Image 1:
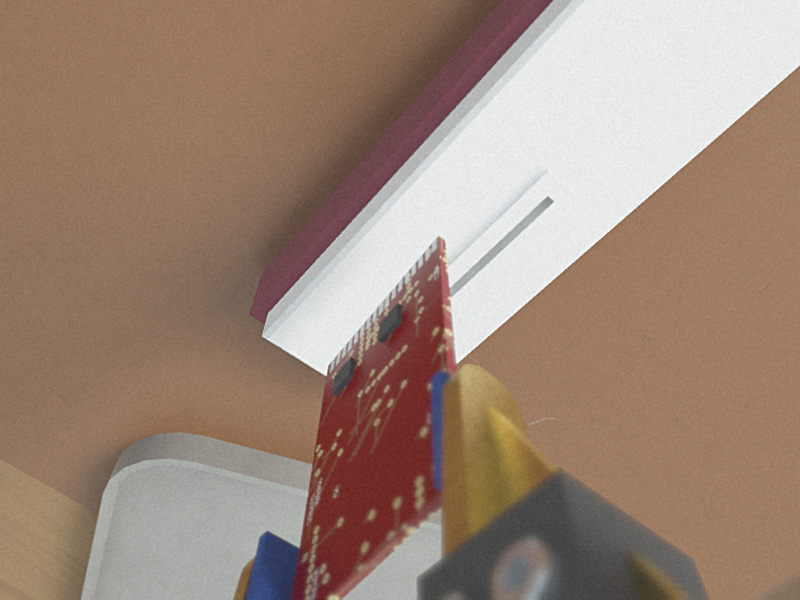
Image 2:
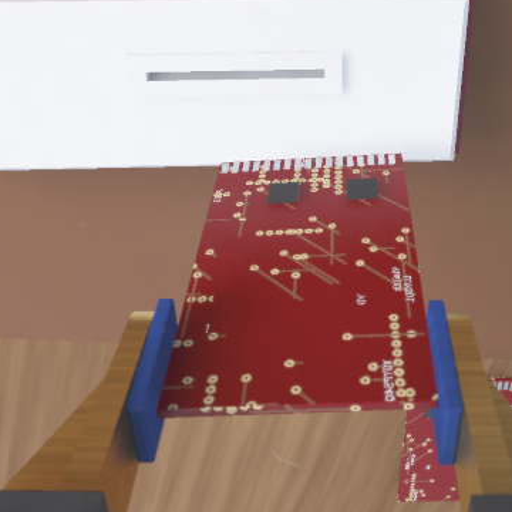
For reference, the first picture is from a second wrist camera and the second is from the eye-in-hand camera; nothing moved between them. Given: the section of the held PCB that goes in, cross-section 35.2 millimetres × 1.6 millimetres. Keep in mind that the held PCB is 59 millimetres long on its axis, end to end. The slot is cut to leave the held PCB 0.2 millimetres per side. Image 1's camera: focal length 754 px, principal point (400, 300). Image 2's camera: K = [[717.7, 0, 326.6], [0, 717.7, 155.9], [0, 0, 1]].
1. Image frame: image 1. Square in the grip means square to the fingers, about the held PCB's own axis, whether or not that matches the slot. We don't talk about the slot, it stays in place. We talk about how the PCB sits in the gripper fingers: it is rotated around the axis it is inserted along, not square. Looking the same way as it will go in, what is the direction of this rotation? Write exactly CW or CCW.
CCW

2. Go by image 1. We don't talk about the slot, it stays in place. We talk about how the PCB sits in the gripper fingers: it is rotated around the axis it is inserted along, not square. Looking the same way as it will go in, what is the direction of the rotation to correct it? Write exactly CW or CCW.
CW

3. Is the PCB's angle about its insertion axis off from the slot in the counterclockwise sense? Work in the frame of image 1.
Yes.

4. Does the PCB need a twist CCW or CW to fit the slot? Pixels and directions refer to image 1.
It needs a 4° twist CW.

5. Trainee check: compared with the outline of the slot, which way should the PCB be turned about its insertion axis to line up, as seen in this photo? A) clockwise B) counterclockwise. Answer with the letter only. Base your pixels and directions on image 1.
A

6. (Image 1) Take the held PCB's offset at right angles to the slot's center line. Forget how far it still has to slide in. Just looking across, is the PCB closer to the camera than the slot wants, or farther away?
farther away

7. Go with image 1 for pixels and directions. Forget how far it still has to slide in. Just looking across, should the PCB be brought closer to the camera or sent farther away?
closer

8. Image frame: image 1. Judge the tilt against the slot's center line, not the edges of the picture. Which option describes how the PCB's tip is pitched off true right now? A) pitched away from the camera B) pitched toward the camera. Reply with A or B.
A

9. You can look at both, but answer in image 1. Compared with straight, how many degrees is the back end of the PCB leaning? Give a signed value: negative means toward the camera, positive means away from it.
-3°

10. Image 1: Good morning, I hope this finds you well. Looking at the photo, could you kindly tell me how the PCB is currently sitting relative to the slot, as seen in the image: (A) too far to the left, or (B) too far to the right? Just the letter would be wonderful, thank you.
A
